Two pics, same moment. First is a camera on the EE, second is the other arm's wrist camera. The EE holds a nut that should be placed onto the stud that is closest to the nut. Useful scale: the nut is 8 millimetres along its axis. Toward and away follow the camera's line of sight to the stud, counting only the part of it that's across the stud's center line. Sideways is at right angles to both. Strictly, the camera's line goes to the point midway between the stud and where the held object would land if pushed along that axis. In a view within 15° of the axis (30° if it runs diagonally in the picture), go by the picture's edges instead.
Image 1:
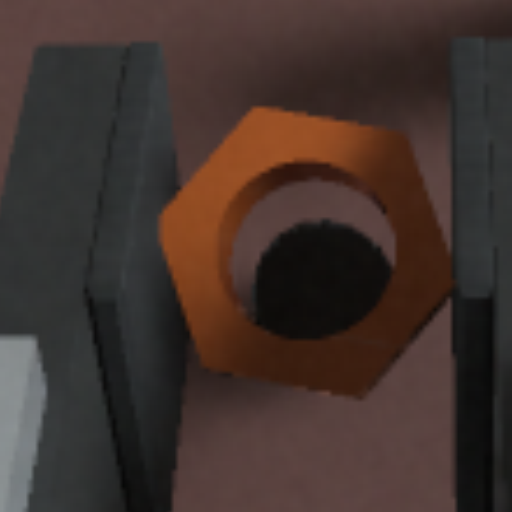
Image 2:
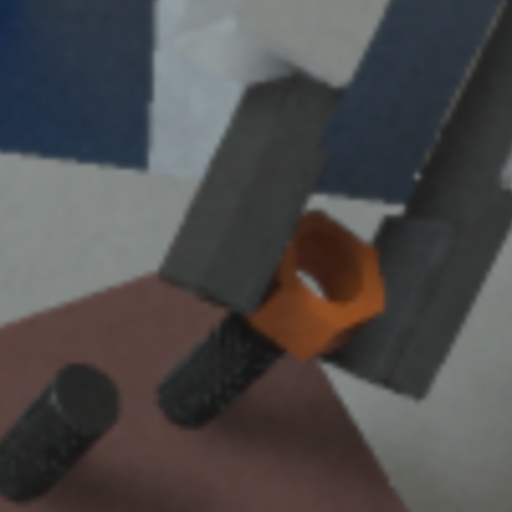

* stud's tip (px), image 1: (322, 290)
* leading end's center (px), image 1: (314, 263)
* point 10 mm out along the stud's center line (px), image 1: (312, 271)
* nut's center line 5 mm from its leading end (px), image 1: (309, 255)
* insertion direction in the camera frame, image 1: [0.03, 0.26, 0.96]
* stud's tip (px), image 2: (265, 325)
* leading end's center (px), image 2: (293, 302)
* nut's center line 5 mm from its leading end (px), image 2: (314, 281)
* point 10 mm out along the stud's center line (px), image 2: (303, 288)
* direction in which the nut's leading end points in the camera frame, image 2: [-0.45, 0.37, 0.81]
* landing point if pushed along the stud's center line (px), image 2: (264, 329)
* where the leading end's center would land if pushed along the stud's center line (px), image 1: (322, 278)

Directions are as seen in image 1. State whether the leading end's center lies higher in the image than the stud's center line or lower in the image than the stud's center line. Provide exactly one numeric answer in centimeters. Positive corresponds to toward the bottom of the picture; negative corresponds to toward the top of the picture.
-0.08

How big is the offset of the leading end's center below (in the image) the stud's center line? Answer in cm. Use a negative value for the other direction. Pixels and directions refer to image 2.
0.04

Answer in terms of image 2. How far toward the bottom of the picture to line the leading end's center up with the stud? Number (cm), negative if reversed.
-0.04
